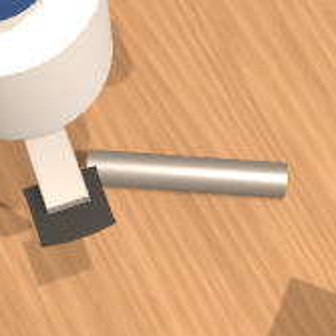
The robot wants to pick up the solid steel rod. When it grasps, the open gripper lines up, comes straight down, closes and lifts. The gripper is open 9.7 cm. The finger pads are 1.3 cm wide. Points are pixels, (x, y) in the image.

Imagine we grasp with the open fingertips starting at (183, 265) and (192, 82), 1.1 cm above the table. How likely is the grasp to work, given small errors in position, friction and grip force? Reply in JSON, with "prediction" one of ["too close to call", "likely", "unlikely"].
{"prediction": "too close to call"}
